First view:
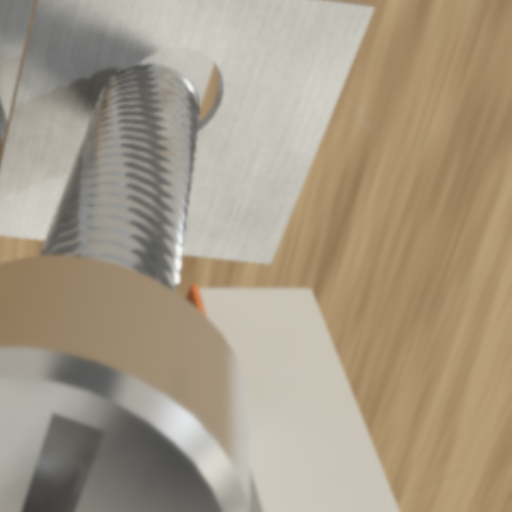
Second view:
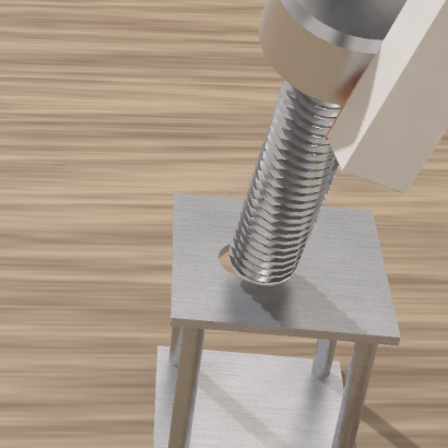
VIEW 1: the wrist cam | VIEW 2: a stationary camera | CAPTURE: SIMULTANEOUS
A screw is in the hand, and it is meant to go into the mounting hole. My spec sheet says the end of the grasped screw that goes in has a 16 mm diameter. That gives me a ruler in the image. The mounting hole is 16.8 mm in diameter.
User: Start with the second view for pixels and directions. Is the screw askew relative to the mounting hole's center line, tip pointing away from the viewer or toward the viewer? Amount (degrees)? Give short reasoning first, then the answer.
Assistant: If it were straight, the screw would be seen about 58° from end-on
It's seen about 38° from end-on
Its tail end leans 58 - 38 = 20° toward the viewer, so its tip points away from the viewer
Answer: 20 degrees away
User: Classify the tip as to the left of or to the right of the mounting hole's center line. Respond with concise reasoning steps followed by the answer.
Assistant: Tip at (262, 258), mounting hole at (255, 260)
Gap along the axis ≈ 3.7 mm
Pushed straight in, it lands at (260, 272)
Its miss has a component of 6.9 px to the right
Scale that way ≈ 4.44 px/mm
Offset = 6.9 / 4.44 = 1.6 mm
Answer: right
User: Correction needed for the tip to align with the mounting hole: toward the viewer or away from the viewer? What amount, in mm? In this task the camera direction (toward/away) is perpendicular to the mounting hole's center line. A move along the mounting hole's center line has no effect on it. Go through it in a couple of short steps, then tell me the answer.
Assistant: The second view: tip at (262, 258), mounting hole at (255, 260)
The first view: tip at (148, 107), mounting hole at (172, 96)
Let g be the gap along the axis, d the offset away from the second view's camera, and s the offset to the right in the second view
s ≈ 1.5 mm
In the second view it looks 0.6 mm out along the axis: 0.85 g + 0.53 d = 0.6
In the first view it looks -3.9 mm across the axis (right is positive): 0.56 d - 0.83 s = -3.9
Solving: g = 3.7 mm, d = -4.7 mm
Answer: 4.7 mm away
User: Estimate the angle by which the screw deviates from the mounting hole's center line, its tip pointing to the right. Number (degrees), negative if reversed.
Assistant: -7
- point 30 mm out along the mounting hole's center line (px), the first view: (242, 186)
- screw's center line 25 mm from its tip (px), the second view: (288, 189)
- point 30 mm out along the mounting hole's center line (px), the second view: (273, 143)
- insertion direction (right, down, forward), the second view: [-0.07, 0.81, 0.58]
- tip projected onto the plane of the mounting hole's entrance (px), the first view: (141, 97)
